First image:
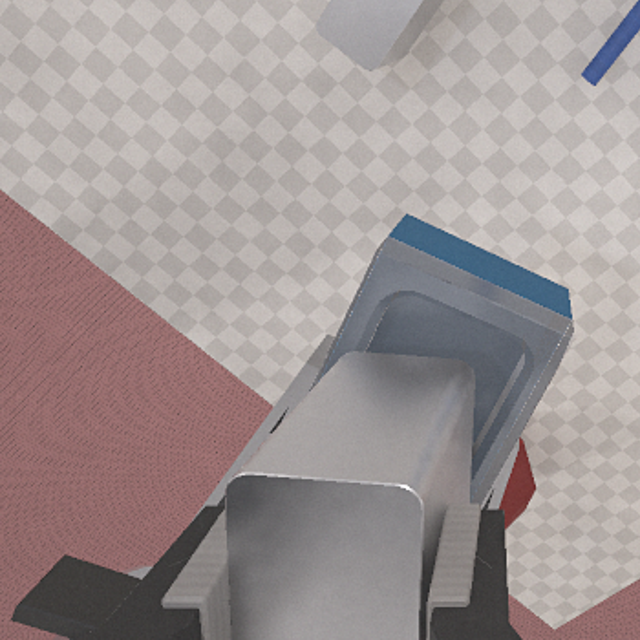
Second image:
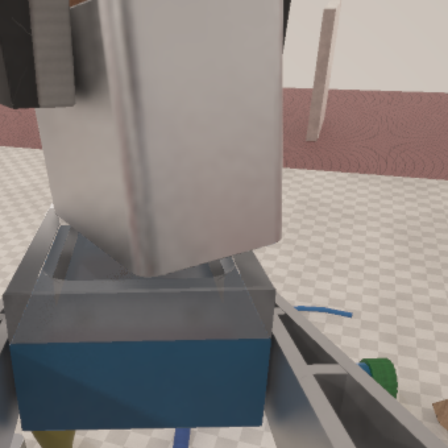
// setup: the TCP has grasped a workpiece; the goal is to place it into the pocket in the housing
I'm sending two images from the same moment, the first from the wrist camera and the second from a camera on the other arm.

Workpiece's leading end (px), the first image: [404, 471]
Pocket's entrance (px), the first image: [408, 431]
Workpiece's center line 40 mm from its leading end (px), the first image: [327, 631]
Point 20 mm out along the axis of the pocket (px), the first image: [386, 494]
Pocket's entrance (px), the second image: [137, 227]
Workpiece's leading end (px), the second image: [151, 223]
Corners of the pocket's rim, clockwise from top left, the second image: [78, 197], [195, 194], [229, 273], [47, 277]
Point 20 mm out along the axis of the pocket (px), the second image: [135, 137]
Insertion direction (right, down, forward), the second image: [0.02, 0.89, 0.45]
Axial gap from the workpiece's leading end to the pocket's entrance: 3.0 mm
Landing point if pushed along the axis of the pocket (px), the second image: [151, 236]
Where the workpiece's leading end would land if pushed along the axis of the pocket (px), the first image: [407, 462]
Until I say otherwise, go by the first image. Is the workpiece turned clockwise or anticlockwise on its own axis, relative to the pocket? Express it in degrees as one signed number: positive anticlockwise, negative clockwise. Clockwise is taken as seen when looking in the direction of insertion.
23
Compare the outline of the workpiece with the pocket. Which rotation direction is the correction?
Clockwise
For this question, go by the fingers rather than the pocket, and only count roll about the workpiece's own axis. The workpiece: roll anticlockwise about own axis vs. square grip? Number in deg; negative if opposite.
0
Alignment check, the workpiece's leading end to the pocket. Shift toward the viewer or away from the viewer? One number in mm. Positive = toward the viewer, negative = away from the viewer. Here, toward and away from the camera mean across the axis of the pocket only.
7.8
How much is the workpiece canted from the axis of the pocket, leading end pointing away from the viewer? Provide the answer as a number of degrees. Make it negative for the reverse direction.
1
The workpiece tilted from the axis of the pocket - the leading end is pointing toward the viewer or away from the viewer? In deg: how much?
Away, 1°
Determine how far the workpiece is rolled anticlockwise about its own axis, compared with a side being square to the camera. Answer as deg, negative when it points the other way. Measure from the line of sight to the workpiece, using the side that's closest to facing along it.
21
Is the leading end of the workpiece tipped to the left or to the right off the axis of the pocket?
Right
